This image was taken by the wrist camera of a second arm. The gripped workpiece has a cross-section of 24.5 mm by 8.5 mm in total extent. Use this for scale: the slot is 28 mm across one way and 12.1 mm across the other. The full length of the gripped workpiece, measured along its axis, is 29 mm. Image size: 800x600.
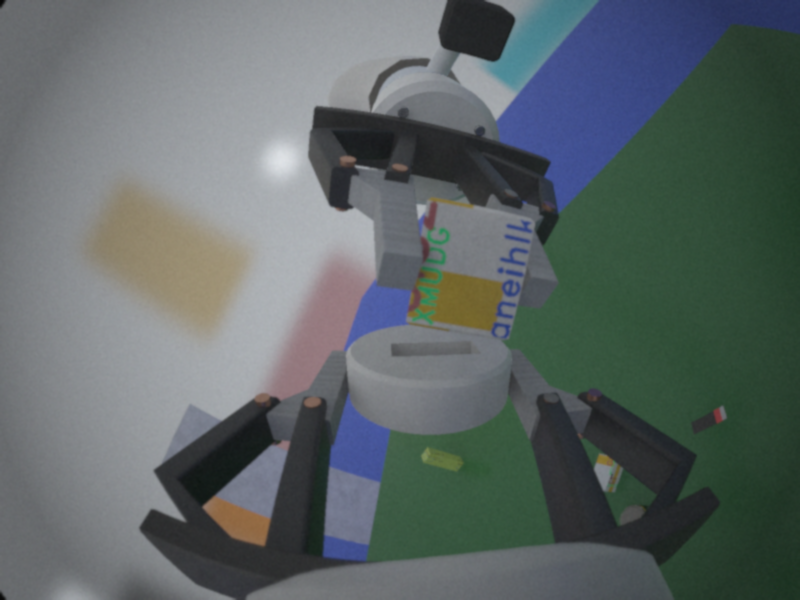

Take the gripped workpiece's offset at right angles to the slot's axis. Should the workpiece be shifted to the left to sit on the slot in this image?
Yes
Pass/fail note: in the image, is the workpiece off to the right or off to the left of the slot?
Off to the right
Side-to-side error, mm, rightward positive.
5.9 mm
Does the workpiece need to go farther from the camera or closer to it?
Farther from the camera, by 22.4 mm.
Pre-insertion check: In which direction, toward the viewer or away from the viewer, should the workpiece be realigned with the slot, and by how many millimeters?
Away from the viewer, 22.4 mm
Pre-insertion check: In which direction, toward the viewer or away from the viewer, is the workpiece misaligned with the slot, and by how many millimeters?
Toward the viewer, 22.4 mm
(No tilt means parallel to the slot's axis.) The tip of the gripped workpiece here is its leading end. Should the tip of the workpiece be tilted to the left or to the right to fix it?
The tip should be tilted to the right.
